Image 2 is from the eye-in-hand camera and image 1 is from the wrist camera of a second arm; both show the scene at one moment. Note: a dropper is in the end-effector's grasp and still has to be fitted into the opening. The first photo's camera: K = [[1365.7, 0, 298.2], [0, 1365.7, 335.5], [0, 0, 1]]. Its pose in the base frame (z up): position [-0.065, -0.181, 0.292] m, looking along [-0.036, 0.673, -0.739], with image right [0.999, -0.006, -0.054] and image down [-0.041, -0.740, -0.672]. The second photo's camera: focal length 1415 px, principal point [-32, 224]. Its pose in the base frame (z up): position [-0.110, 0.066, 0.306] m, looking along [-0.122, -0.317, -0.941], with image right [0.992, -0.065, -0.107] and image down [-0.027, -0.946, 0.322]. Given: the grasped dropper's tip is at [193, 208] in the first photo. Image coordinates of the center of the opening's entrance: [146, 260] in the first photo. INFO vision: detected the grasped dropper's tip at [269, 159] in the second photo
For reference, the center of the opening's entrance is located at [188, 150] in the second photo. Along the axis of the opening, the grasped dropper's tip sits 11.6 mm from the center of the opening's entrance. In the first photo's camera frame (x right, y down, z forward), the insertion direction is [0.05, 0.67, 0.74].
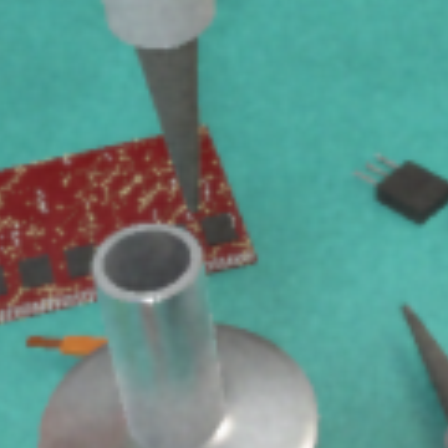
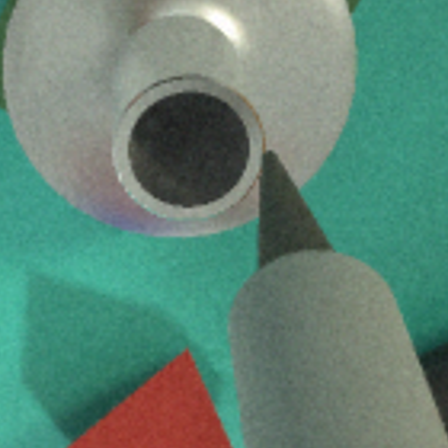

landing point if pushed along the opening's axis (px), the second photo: [261, 136]
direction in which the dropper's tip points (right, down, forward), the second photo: [0.10, -0.41, 0.91]
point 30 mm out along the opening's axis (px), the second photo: [198, 216]
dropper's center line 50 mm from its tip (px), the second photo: [315, 339]
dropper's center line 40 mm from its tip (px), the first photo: [166, 45]
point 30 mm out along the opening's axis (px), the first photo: [124, 140]
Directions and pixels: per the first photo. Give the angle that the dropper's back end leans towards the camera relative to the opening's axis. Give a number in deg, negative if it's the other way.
6
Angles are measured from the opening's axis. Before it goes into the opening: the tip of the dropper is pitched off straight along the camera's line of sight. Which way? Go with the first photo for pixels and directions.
Away from the lens
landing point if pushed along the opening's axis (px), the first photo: [200, 252]
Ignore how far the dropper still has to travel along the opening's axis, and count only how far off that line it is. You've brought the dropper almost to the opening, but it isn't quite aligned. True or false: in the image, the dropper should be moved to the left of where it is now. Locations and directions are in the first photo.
True
